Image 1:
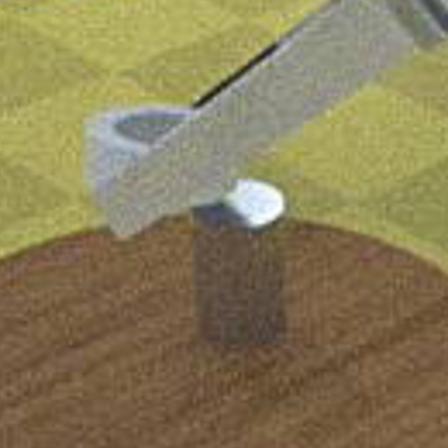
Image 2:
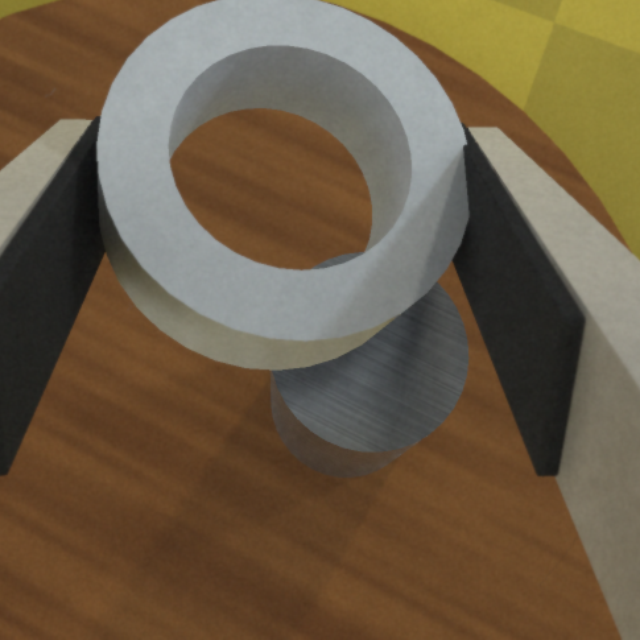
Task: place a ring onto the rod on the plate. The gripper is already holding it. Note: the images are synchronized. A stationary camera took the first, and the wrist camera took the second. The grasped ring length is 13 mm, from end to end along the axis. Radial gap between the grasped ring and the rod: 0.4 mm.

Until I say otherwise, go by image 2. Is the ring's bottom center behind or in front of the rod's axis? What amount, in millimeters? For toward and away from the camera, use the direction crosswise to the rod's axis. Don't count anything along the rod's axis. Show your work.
Image 2: bottom at (269, 203), rod at (369, 347)
Image 1: bottom at (161, 180), rod at (236, 203)
Let g be the gap along the axis, d the offset away from image 2's camera, and s the offset to the right in image 2
s ≈ -13.3 mm
In image 2 it looks 8.6 mm out along the axis: 0.24 g + 0.93 d + 0.29 s = 8.6
In image 1 it looks 6.1 mm out along the axis: 0.86 g + 0.31 d + 0.41 s = 6.1
Solving: g = 9.5 mm, d = 10.9 mm
So: Behind, 10.9 mm

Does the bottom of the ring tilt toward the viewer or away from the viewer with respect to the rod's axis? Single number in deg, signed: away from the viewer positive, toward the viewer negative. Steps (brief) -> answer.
If it were straight, the ring would be seen about 22° from end-on
It's seen about 24° from end-on
Its rear end leans 24 - 22 = 2° away from the viewer, so its bottom points toward the viewer
So: -2

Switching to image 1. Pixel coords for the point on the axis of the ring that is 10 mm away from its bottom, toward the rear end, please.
(163, 140)

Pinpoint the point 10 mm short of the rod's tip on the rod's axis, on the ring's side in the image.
(234, 167)

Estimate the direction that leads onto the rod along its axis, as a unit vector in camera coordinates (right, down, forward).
[-0.05, 0.85, 0.52]

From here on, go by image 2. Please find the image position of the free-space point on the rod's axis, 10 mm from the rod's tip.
(380, 324)

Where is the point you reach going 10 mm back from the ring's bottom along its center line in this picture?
(287, 163)

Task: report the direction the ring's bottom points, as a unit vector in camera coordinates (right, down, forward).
[-0.23, 0.42, 0.88]

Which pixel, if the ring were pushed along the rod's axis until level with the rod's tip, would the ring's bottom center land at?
(269, 233)

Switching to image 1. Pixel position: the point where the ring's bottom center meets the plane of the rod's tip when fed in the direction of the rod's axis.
(164, 215)
